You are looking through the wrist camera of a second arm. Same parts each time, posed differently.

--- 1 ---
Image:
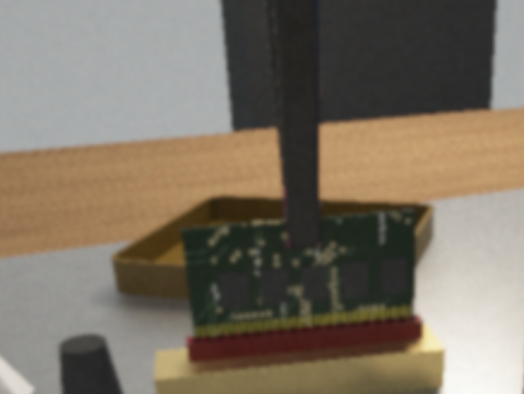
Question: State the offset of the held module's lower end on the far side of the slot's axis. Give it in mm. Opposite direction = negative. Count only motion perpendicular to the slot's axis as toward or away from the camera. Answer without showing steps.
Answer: 0
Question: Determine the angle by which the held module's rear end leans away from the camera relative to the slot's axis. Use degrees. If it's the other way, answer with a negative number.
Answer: 0
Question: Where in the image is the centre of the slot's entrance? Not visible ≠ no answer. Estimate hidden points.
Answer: x=306, y=328
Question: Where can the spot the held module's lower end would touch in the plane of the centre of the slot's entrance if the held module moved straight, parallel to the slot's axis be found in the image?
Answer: x=306, y=328
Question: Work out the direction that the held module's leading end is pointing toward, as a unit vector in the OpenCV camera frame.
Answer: [0.04, 0.90, 0.44]
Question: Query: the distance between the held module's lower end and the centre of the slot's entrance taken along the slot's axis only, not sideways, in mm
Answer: 1

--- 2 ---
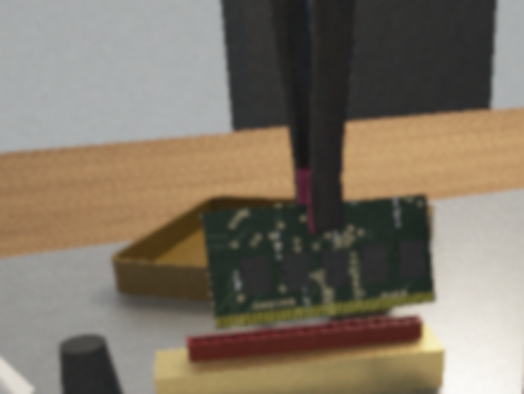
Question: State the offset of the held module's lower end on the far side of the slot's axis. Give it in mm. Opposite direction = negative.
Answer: -6
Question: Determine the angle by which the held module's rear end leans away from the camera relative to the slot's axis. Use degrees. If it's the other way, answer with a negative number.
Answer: 19
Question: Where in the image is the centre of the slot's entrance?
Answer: x=306, y=328
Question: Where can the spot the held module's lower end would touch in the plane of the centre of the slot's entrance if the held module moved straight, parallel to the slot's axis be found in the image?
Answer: x=330, y=335
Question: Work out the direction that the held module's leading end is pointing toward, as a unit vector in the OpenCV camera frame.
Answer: [0.11, 0.99, 0.12]
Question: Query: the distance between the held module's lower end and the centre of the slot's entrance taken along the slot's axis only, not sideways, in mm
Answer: 7

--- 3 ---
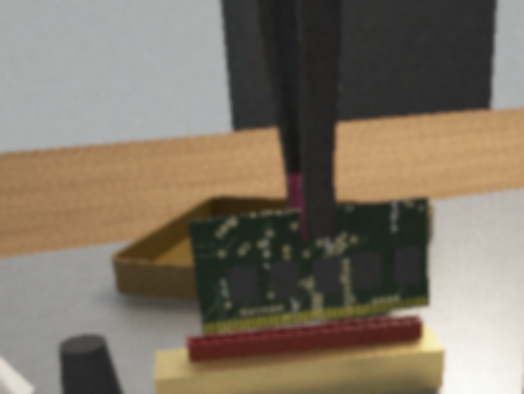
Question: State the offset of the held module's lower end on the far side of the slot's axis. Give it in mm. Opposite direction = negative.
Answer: -7
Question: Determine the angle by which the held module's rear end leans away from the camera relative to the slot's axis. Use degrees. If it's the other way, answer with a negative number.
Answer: 2
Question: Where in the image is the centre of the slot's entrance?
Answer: x=306, y=328
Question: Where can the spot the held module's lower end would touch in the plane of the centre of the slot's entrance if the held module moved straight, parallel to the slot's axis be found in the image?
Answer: x=319, y=336
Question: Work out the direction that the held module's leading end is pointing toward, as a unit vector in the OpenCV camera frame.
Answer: [0.06, 0.91, 0.40]
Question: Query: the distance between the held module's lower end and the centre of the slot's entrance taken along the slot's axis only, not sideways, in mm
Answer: 6

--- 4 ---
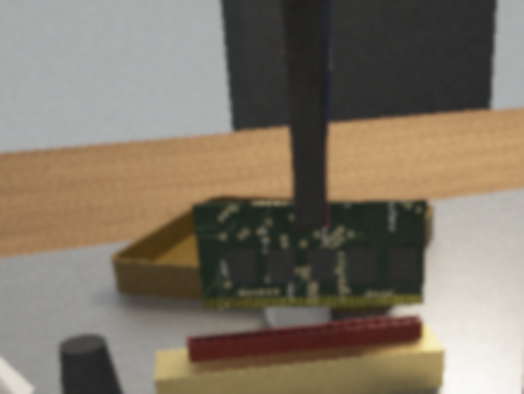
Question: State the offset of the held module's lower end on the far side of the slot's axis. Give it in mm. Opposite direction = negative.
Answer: 6
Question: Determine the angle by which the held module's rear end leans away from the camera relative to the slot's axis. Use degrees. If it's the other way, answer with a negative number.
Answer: -3
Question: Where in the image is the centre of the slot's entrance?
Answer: x=306, y=328
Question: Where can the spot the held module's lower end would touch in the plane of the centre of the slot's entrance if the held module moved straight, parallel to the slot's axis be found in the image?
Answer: x=314, y=322
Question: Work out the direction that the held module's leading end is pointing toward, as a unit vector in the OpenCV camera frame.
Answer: [0.03, 0.88, 0.48]
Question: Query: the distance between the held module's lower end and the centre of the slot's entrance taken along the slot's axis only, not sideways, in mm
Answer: 6

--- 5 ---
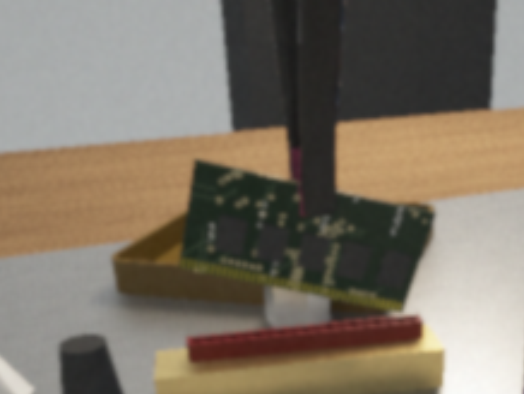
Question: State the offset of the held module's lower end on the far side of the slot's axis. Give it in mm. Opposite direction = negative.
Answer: -1
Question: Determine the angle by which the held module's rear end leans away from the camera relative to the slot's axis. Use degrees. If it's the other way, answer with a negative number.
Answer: -9
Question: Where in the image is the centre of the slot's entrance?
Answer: x=306, y=328
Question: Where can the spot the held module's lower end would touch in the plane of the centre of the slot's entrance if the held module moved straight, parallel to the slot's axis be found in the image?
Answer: x=295, y=330
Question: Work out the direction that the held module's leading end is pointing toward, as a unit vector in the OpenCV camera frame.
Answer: [-0.23, 0.81, 0.54]
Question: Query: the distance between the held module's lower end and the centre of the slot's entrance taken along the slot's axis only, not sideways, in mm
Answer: 15

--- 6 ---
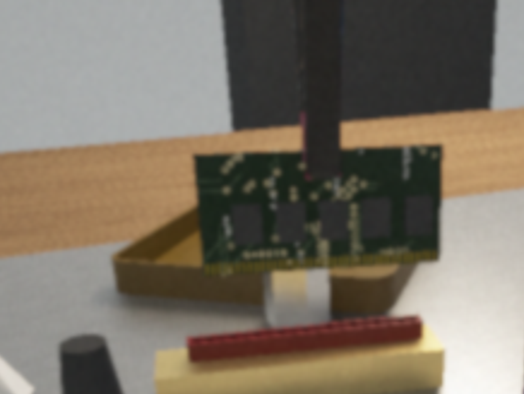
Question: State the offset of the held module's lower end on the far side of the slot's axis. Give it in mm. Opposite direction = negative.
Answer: -8
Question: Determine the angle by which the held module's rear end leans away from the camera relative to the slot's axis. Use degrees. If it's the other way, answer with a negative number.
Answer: 5
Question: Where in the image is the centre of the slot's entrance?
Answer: x=306, y=328
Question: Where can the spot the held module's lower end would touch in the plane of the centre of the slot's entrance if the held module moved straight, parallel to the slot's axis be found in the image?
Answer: x=326, y=337
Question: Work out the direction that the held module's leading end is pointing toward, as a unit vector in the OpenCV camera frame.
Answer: [0.03, 0.93, 0.37]
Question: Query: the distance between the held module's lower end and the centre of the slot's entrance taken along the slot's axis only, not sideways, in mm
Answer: 25

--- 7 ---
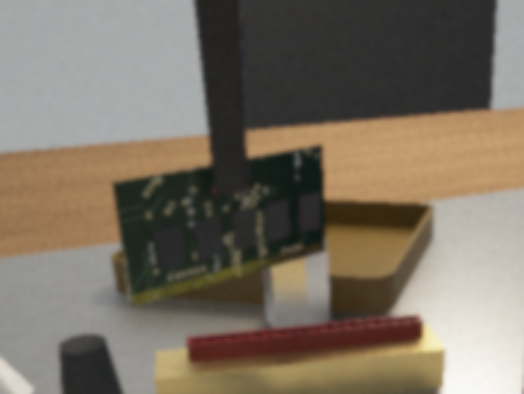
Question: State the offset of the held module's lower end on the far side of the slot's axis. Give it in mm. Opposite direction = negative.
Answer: -2
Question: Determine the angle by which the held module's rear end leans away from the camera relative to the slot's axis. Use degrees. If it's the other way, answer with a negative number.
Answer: 0
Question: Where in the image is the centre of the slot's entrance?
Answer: x=306, y=328
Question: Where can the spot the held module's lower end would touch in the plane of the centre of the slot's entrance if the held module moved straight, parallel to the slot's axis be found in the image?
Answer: x=241, y=335
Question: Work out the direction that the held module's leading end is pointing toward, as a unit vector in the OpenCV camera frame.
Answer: [0.03, 0.90, 0.43]
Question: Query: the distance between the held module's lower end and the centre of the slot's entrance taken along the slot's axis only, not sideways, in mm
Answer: 22

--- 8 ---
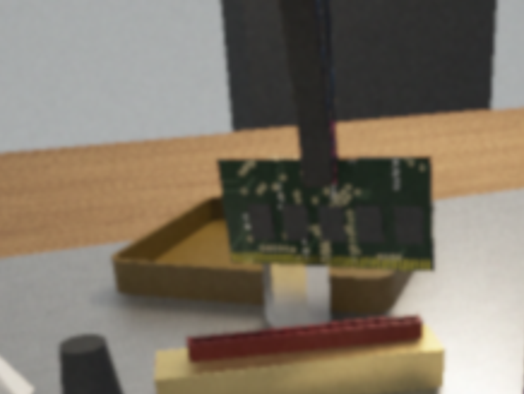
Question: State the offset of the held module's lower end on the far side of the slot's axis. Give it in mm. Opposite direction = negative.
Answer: 12
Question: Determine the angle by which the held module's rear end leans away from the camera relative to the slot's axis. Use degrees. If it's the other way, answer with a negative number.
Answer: 1
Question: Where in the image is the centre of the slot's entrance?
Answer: x=306, y=328
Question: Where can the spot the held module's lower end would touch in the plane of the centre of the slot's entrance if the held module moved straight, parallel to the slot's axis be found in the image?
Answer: x=329, y=314
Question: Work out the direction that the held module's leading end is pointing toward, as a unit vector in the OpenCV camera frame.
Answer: [0.09, 0.91, 0.42]
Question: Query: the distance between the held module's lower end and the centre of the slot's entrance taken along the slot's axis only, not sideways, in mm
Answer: 19
